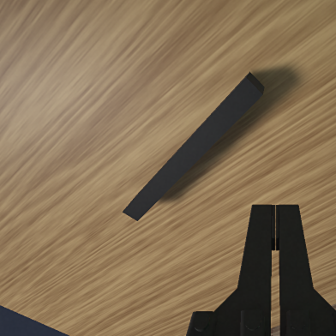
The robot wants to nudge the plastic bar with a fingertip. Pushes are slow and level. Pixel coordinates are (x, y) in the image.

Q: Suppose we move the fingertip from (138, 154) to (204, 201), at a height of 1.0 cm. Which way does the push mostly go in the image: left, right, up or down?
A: right

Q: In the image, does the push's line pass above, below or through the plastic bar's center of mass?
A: Below it

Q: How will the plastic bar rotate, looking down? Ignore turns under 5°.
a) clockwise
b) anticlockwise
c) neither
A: b
